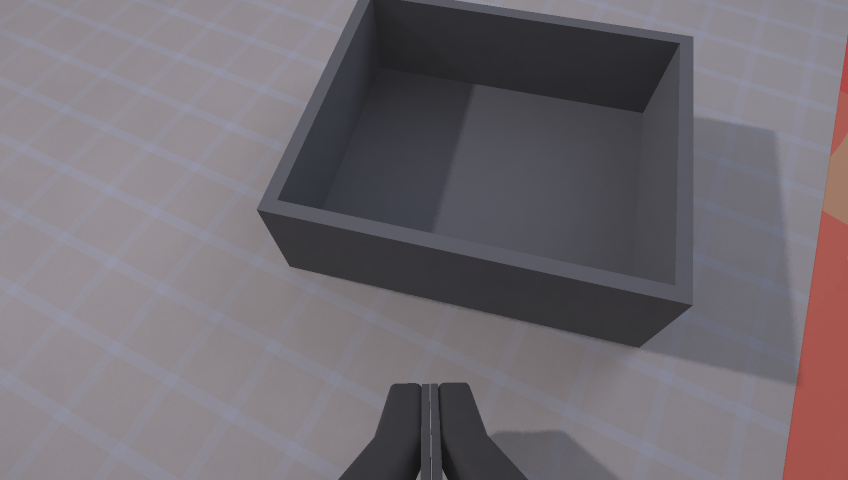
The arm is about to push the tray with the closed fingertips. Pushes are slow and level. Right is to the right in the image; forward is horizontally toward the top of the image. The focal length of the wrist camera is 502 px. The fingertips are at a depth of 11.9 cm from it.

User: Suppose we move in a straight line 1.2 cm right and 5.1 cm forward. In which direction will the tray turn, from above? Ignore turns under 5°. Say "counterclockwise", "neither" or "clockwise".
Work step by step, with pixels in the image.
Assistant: The push goes from (430, 401) to (472, 215).
In the image, it goes mostly up.
The center of mass is at (488, 162). Projected to the push's height, it's at (491, 146).
The push's line passes through the center of mass.
Pushing up, through the center of mass, slides it with almost no turn.
Answer: neither
